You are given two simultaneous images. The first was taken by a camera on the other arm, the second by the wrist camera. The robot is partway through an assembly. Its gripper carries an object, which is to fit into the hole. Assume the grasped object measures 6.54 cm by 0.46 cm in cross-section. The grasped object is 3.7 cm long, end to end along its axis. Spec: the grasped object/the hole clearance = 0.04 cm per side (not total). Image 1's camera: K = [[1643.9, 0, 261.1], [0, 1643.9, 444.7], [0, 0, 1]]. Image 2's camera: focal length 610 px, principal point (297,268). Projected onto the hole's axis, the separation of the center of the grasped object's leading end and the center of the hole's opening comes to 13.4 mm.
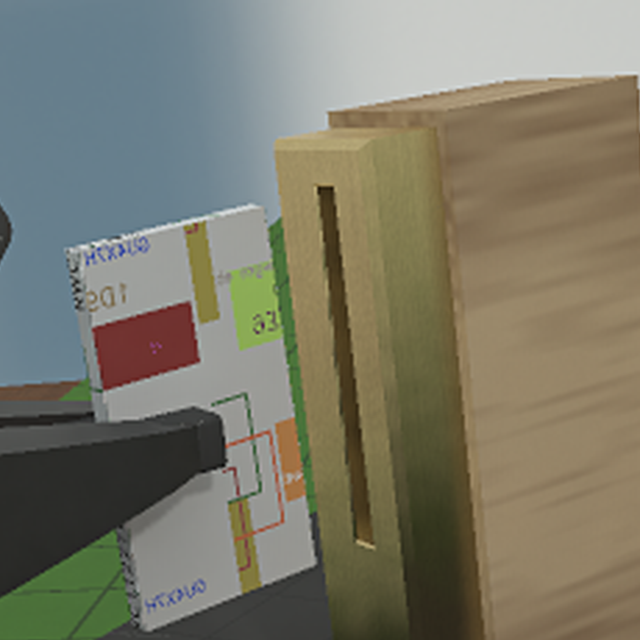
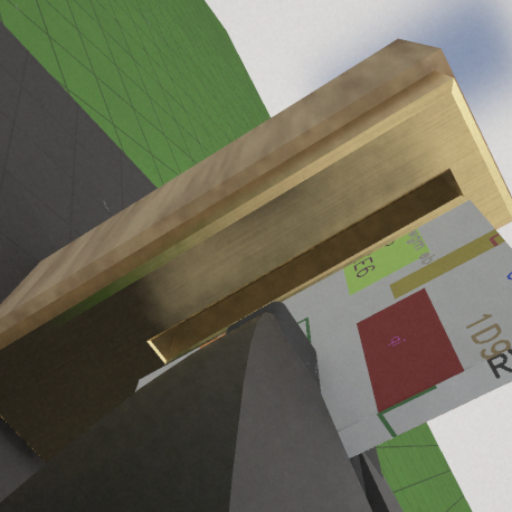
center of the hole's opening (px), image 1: (344,370)
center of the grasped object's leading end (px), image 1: (283,389)
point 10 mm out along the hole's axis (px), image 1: (298,382)
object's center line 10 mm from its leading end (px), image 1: (237,403)
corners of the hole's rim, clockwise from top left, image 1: (314,186), (332,187), (373,546), (355,540)
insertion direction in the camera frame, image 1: [0.84, -0.24, 0.49]
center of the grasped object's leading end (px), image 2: (301,304)
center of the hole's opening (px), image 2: (299,271)
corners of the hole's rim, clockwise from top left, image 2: (149,341), (448,171), (461,196), (166,361)
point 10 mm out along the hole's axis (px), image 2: (301,294)
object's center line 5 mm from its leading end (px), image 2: (302,319)
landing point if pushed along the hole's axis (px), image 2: (298,273)
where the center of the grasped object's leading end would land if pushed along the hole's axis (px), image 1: (345,372)

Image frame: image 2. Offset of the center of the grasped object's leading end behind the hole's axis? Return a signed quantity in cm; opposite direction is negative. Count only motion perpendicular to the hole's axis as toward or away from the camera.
0.04

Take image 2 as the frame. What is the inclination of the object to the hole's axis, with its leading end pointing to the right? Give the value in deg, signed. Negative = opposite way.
0

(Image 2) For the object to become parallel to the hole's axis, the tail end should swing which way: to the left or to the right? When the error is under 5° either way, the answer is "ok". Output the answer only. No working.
ok

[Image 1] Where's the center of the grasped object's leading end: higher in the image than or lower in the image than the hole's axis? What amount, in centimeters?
lower, 0.03 cm
